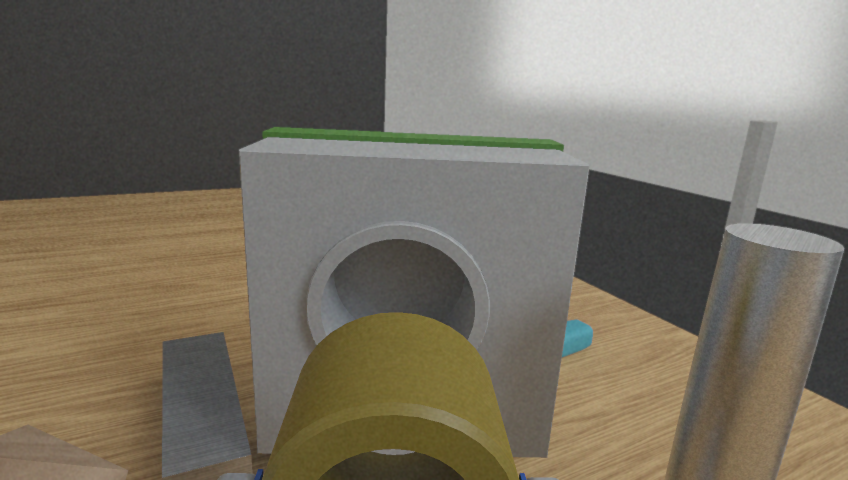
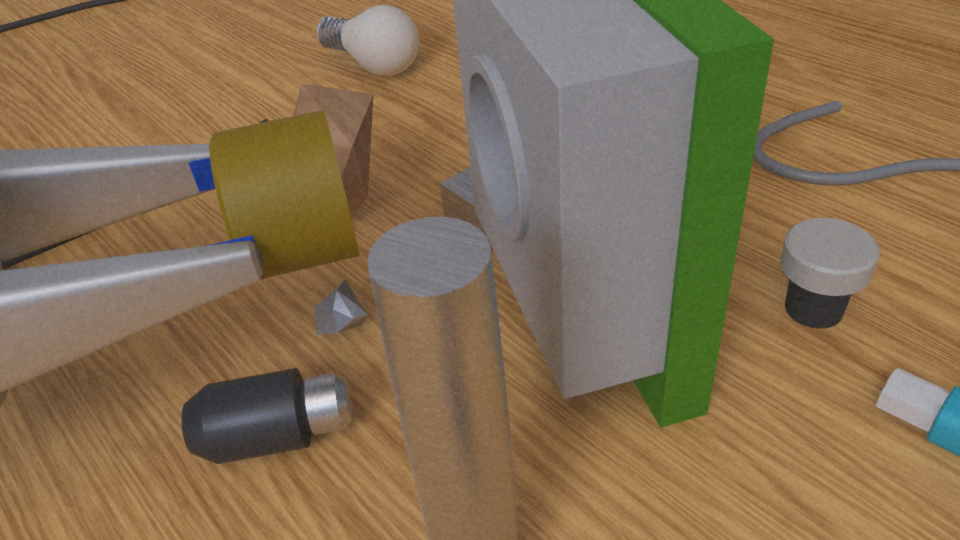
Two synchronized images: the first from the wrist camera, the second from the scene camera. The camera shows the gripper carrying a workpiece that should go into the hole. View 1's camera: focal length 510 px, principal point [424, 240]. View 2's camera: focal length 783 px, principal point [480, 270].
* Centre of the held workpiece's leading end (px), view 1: [395, 401]
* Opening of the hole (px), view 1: [398, 312]
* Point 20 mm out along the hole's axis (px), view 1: [397, 348]
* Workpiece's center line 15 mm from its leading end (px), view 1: [393, 453]
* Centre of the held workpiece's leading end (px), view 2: [342, 183]
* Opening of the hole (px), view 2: [490, 151]
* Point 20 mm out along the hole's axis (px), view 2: [420, 166]
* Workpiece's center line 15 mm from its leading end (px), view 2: [286, 196]
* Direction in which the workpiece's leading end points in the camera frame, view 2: [0.96, -0.24, 0.15]
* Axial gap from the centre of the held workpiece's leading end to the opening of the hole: 41.6 mm
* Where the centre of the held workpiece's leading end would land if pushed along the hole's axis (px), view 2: [490, 150]
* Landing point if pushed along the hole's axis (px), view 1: [398, 311]

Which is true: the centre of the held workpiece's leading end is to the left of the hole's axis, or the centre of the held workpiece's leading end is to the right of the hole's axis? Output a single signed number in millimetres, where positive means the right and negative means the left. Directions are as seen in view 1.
0.0
